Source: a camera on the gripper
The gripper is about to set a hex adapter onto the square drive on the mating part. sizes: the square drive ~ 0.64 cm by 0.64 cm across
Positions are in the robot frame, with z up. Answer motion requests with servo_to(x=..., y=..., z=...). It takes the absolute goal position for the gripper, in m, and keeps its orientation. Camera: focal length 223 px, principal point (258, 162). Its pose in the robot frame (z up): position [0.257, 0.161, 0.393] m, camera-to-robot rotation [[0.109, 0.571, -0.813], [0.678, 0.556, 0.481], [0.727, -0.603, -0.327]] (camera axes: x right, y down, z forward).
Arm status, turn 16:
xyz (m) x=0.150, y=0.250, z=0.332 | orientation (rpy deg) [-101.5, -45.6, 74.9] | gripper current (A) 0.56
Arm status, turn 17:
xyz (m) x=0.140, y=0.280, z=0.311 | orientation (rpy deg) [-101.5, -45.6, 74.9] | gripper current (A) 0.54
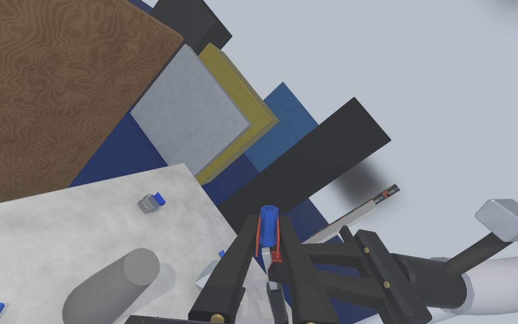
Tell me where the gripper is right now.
x=0.140, y=0.280, z=0.311

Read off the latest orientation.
[-101.5, -45.6, 74.9]

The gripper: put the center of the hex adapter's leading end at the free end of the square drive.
servo_to(x=0.142, y=0.283, z=0.305)
